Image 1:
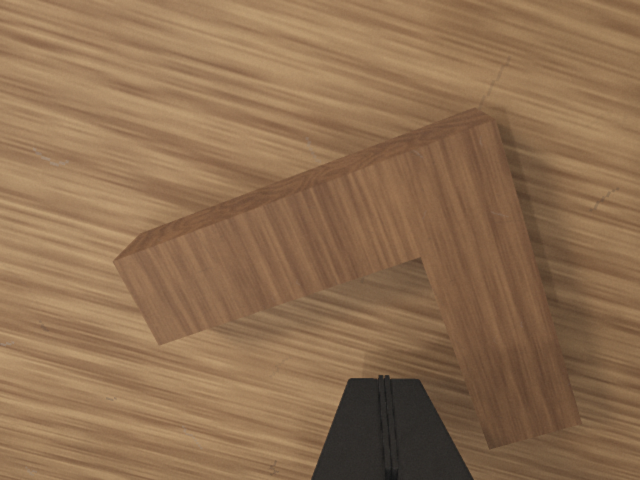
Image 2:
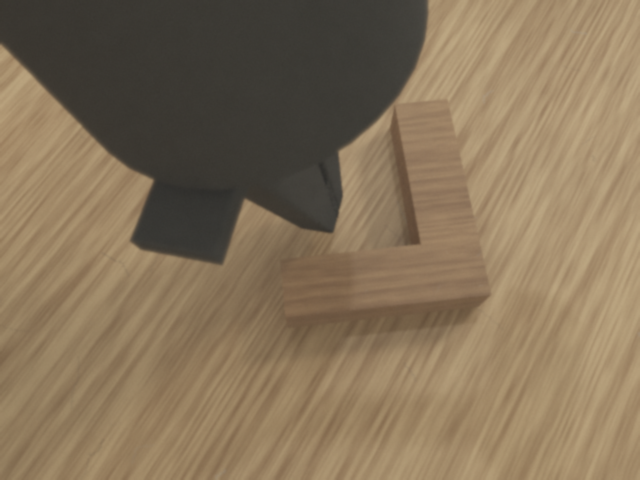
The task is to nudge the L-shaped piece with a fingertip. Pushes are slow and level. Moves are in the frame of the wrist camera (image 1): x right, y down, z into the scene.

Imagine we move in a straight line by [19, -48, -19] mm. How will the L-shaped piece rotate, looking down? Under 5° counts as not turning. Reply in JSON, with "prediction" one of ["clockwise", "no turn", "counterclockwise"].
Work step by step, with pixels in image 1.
The push goes from [382, 394] to [483, 185].
In image 1, it goes mostly up.
The center of mass is at [386, 266].
The push's line passes right of the center of mass.
Pushing up, right of the center of mass, turns it counterclockwise.
Answer: {"prediction": "counterclockwise"}

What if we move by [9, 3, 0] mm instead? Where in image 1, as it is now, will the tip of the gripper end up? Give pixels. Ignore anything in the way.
[420, 405]
